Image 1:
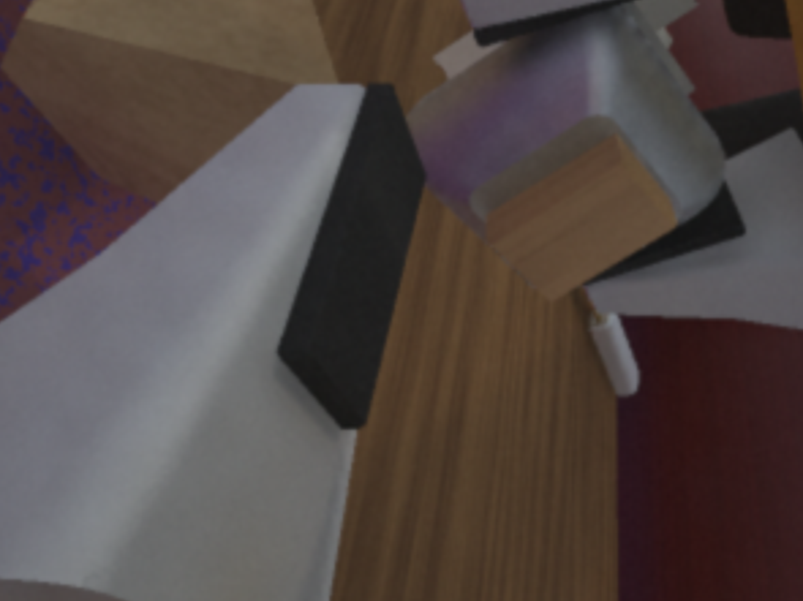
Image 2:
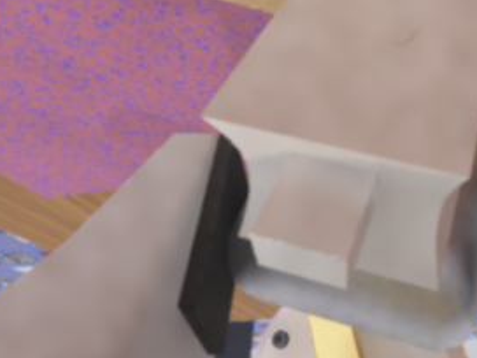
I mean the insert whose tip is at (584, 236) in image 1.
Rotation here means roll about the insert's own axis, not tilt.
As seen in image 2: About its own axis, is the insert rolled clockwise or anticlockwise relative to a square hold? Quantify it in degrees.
17° clockwise

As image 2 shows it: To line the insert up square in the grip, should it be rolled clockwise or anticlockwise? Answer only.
Anticlockwise

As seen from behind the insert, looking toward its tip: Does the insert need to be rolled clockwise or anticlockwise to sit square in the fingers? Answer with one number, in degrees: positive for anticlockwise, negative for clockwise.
17
